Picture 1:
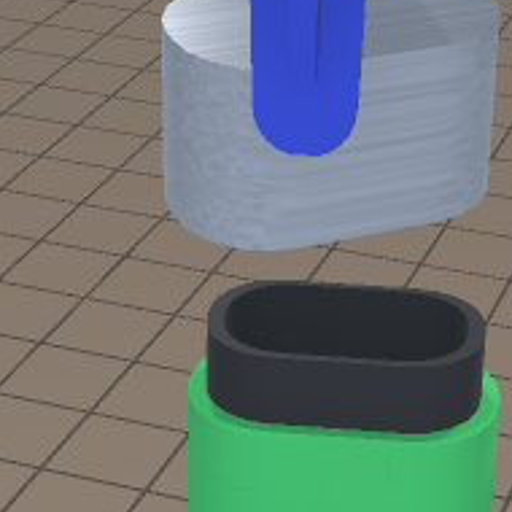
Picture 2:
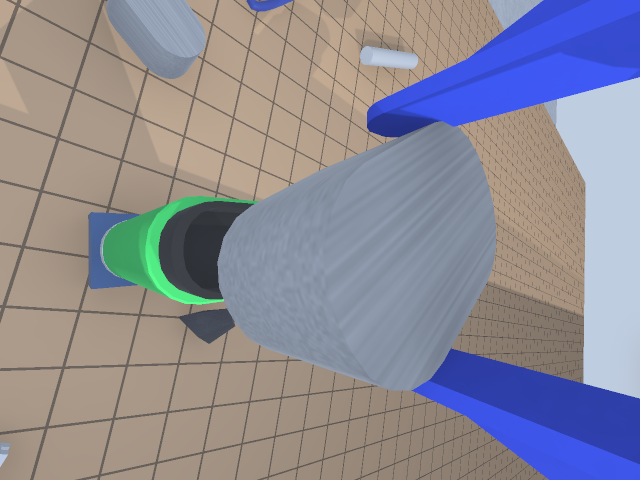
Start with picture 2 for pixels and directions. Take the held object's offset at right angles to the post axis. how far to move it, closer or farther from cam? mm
closer, 3.3 mm
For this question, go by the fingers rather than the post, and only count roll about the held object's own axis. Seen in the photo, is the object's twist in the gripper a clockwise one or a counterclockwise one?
It's a counterclockwise twist.
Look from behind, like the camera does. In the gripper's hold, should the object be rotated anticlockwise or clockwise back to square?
It should be rotated clockwise by 28.0 degrees.
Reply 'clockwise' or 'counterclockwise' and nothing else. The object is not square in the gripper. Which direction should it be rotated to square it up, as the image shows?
clockwise
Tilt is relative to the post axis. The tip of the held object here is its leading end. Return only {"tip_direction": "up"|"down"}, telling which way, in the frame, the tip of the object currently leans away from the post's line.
{"tip_direction": "down"}
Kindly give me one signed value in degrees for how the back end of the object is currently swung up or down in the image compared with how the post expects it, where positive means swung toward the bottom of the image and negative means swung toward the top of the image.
-4.2°
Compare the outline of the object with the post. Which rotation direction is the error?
Counterclockwise
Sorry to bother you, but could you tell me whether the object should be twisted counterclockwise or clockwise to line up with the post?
Clockwise
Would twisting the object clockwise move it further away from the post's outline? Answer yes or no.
No
